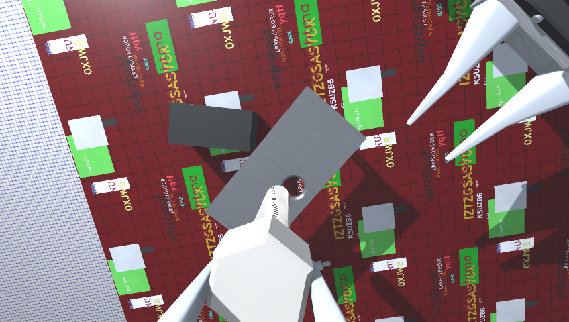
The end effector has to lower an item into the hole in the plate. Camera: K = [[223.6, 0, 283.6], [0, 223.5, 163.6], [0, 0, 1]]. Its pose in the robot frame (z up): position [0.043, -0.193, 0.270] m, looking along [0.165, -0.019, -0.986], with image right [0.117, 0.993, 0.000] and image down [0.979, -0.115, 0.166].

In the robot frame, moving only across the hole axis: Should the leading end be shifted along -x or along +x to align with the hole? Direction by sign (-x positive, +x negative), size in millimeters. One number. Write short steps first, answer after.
Move right ≈ 14.1 mm, along [0.08, 1.00, 0.00]
Move farther from the camera ≈ -0.5 mm, along [1.00, -0.08, 0.00]
x: 14.1 × 0.08 + -0.5 × 1.0 = 0.6 mm
So: -0.6
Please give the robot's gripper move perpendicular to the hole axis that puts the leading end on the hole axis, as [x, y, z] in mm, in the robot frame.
[0.7, 14.1, 0.0]
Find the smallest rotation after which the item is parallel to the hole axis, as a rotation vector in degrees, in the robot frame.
[-1, 4, 0]
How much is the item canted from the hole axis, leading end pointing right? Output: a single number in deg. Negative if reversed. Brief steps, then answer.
Leading end at [277, 196]
50 mm back along its center line: [273, 217]
If it were straight, that would be at [275, 222]
The difference has a component of 1.9 px left
At about 1.66 px/mm, that's 1.9 / 1.66 = 1.1 mm
Its rear end leans asin(1.1 / 50) = 1° that way, so its leading end points right
So: +1
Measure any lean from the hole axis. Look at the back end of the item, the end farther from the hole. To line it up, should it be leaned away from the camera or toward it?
Away
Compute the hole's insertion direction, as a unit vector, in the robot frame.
[0.00, 0.00, -1.00]
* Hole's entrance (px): [293, 187]
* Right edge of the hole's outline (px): [304, 187]
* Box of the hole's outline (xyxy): [282, 177, 304, 198]
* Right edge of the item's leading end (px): [288, 196]
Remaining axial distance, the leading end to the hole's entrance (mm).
Unclear at this size: probably 10 to 32 mm. A closer look would help.
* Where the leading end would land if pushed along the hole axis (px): [278, 188]
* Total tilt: 4°
